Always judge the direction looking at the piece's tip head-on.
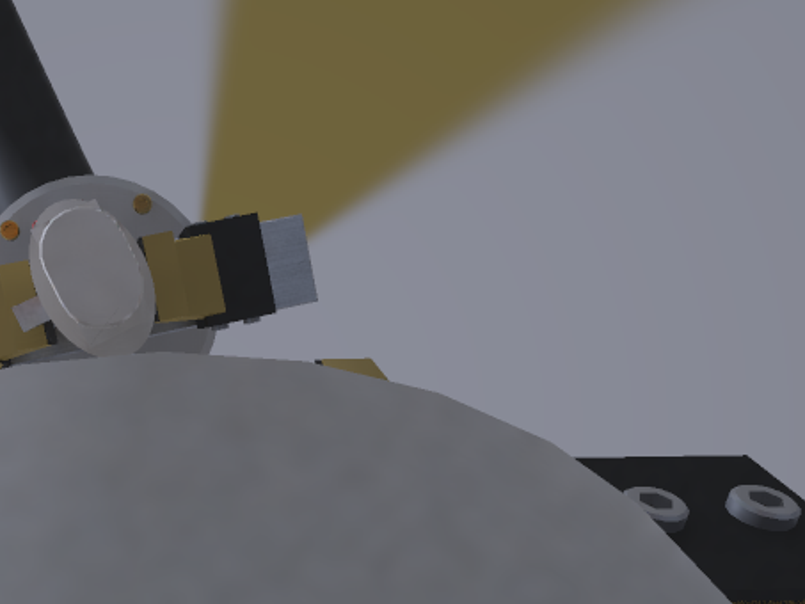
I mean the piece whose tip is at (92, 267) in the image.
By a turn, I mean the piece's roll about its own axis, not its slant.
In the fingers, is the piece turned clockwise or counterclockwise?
counterclockwise
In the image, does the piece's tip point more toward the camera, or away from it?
toward
